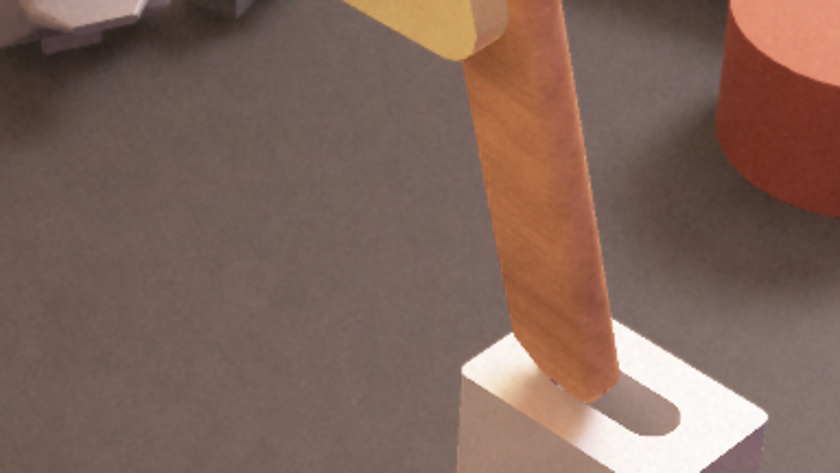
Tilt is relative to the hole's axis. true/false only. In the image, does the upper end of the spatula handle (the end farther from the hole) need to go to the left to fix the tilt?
false
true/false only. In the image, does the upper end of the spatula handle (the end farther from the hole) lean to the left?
true
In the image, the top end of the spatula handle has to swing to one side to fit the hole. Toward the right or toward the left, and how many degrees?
Toward the right, 10°
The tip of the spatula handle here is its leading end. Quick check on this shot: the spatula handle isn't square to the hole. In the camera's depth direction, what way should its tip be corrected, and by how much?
Toward the camera, 5°
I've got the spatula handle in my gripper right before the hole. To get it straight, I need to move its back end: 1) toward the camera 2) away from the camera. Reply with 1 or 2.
2
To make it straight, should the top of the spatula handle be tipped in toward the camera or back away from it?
It should be tipped 5 degrees back away from the camera.
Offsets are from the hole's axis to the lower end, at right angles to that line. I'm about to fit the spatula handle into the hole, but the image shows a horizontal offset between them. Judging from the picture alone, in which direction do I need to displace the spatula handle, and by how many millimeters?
Right, 4.8 mm.
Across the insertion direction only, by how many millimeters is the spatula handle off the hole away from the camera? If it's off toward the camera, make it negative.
+1.1 mm
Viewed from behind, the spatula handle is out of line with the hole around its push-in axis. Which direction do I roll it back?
Counterclockwise
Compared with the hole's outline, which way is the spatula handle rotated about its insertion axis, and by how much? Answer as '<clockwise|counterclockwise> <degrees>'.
clockwise 9
